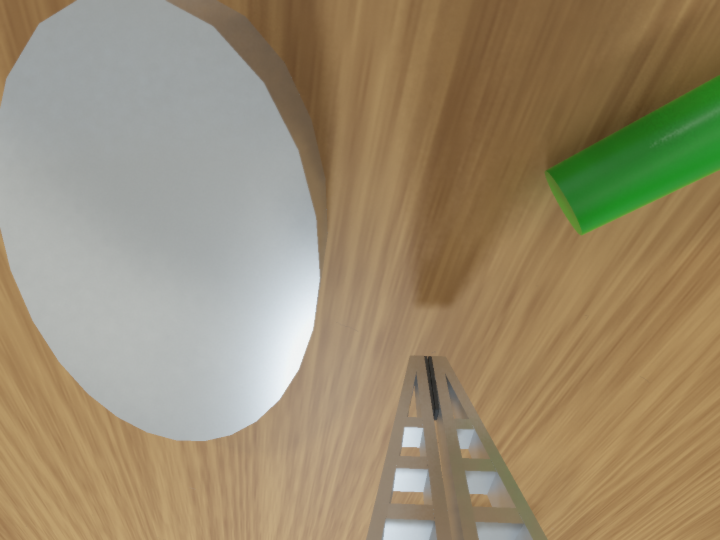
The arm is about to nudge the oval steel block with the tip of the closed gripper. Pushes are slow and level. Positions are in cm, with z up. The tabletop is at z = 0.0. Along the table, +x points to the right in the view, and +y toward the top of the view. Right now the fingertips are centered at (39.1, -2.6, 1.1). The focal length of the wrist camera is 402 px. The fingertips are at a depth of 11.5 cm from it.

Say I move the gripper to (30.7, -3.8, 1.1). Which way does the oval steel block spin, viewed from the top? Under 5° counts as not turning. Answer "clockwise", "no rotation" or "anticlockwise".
clockwise
